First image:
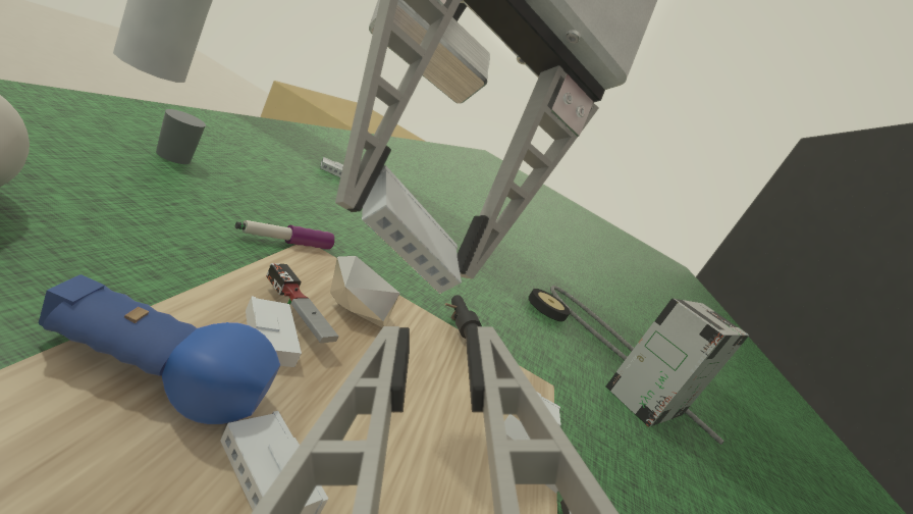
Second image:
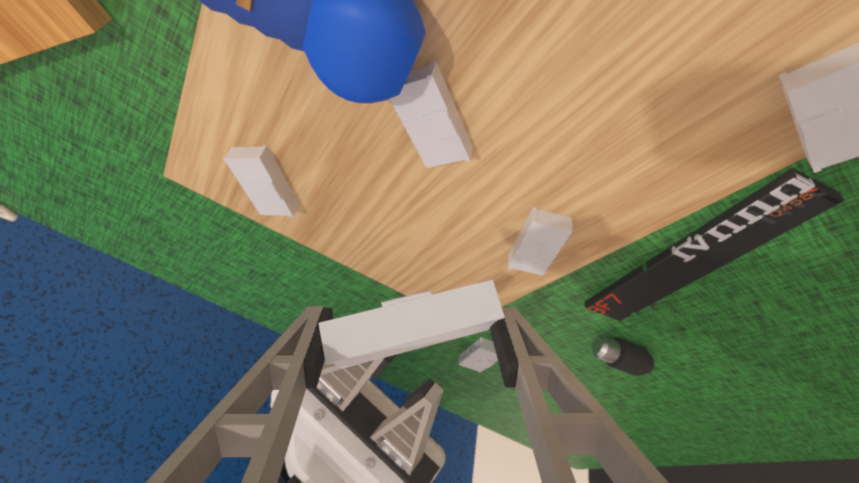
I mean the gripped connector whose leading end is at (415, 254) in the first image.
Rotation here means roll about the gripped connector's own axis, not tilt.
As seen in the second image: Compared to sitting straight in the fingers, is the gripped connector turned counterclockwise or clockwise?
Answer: counterclockwise
